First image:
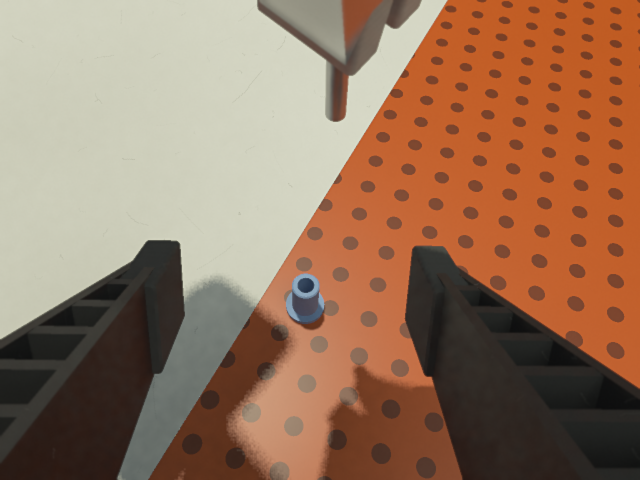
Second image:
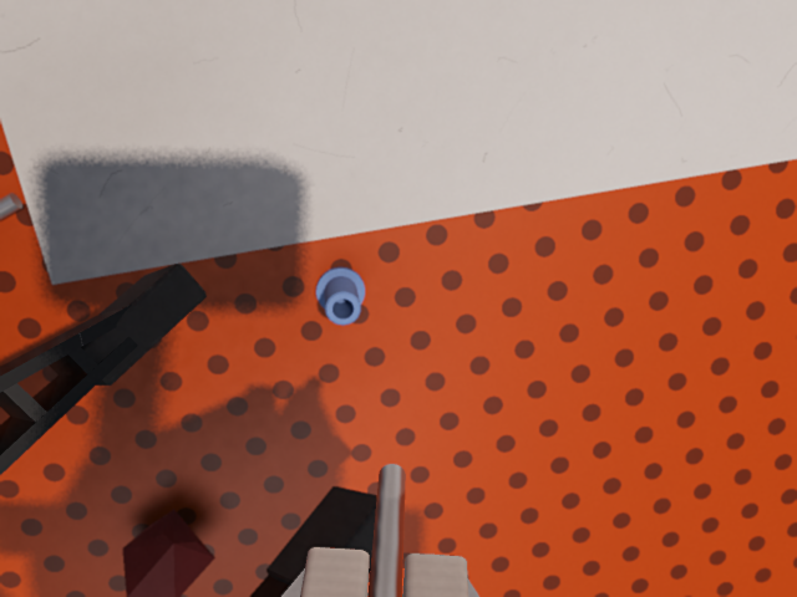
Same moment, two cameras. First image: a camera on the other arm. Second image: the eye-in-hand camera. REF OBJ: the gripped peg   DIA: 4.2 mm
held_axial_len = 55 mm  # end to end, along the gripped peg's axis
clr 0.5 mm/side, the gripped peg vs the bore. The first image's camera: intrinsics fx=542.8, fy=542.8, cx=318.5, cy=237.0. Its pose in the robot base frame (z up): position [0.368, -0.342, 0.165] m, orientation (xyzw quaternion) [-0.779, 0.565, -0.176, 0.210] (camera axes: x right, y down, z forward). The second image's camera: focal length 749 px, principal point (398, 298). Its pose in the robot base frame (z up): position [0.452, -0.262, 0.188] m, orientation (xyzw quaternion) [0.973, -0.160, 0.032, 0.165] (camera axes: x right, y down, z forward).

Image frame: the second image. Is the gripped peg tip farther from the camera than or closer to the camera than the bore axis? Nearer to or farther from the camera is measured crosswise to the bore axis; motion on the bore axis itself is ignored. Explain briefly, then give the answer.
The second image: tip at (392, 475), bore at (343, 309)
The first image: tip at (335, 113), bore at (305, 285)
Let g be the gap along the axis, d the offset away from the second image's camera, and s the offset to the right in the second image
s ≈ 3.8 mm
In the second image it looks 26.6 mm out along the axis: 0.33 g + 0.94 d - 0.03 s = 26.6
In the first image it looks 34.1 mm out along the axis: 0.45 g - 0.39 d + 0.8 s = 34.1
Solving: g = 71.8 mm, d = 3.2 mm
So: Farther
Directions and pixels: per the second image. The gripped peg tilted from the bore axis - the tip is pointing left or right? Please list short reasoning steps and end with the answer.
Tip at (392, 475)
20 mm back along its center line: (386, 565)
If it were straight, that would be at (408, 557)
The difference has a component of 23.0 px left
At about 7.74 px/mm, that's 23.0 / 7.74 = 3.0 mm
Its rear end leans asin(3.0 / 20) = 9° that way, so its tip points right
So: Right
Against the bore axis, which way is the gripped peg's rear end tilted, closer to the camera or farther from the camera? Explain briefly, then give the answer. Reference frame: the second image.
Tip at (392, 475)
20 mm back along its center line: (386, 565)
If it were straight, that would be at (408, 557)
The difference has a component of 4.3 px farther from the camera
At about 6.42 px/mm, that's 4.3 / 6.42 = 0.7 mm
Its rear end leans asin(0.7 / 20) = 2° that way, so its tip points closer to the camera
So: Farther
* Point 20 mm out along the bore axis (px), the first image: (307, 252)
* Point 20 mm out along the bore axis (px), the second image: (347, 338)
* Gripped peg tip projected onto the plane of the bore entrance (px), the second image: (360, 318)
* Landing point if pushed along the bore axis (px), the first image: (320, 280)
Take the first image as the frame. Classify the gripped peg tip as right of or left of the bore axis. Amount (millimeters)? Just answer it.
4.6 mm right
